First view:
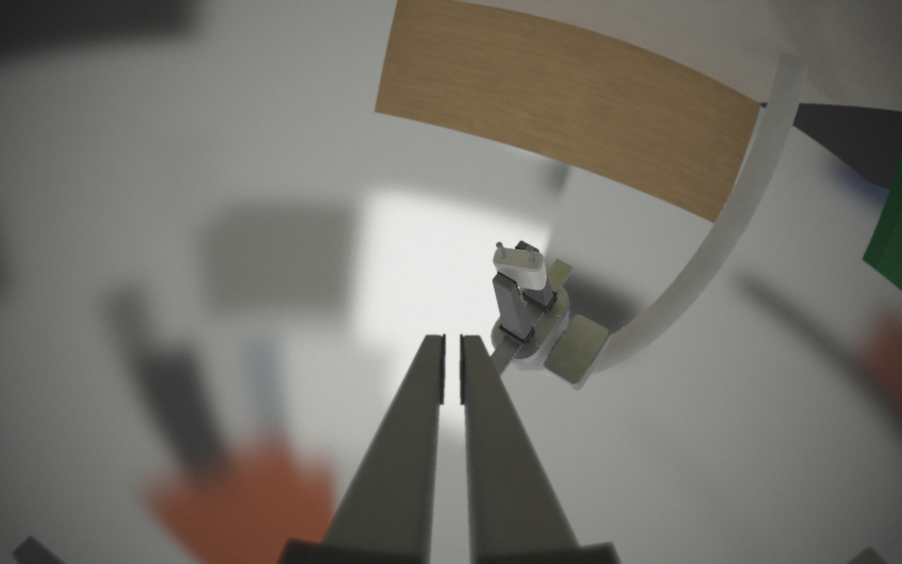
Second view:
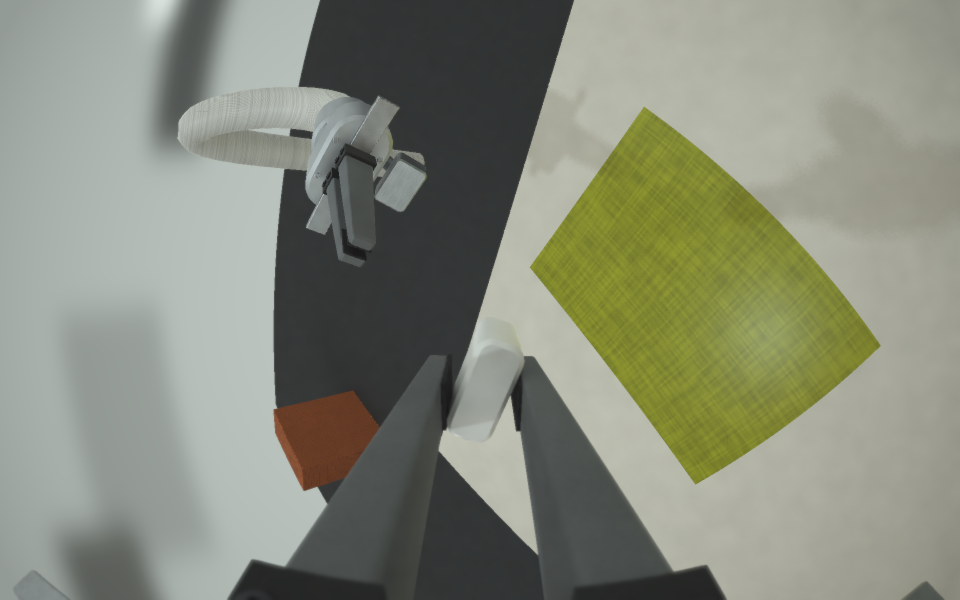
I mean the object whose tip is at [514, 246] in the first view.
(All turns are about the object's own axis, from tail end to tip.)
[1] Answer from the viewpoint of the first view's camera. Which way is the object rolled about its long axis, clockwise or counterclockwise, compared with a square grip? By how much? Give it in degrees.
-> 21° counterclockwise

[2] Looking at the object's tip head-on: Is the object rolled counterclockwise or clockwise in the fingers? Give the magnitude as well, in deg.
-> 21° counterclockwise

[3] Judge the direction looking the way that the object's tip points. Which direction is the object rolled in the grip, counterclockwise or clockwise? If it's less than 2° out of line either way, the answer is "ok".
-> clockwise

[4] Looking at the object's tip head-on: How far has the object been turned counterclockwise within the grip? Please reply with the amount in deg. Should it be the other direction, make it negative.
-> 21
